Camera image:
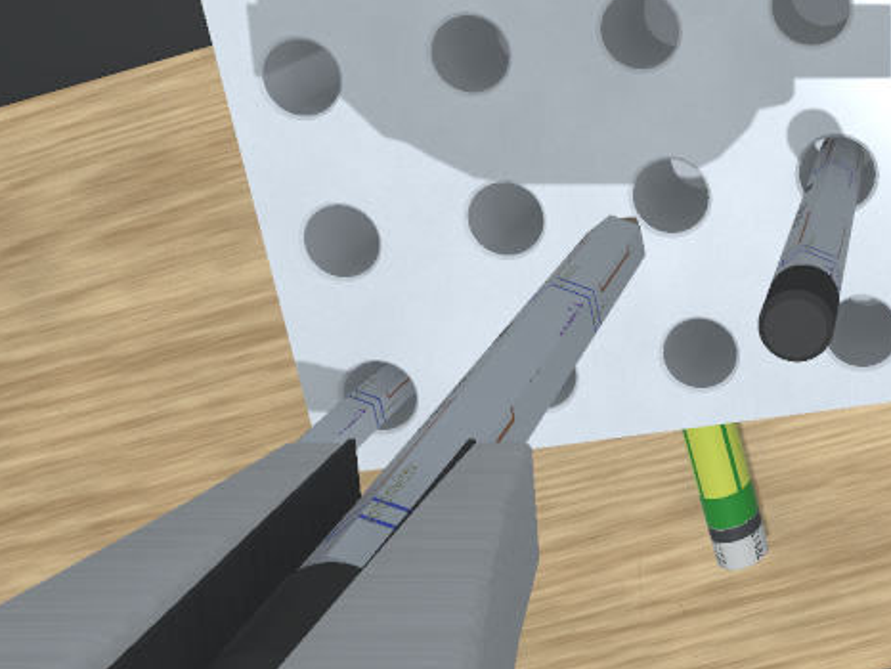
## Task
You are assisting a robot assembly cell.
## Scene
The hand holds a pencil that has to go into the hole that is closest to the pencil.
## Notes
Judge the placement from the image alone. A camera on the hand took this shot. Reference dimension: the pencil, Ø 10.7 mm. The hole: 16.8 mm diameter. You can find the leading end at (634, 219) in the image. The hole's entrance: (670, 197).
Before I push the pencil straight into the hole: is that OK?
No. Tilt the pencil's back end 2° left, pivoting on its leading end. Shift the pencil 5.5 mm down in the image. Then push it straight in.
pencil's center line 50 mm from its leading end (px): (560, 319)
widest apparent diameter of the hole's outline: 77 px
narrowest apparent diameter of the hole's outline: 73 px
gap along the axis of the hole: 36.3 mm
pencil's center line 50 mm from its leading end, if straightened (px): (547, 319)
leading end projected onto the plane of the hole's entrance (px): (675, 173)
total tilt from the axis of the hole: 2°
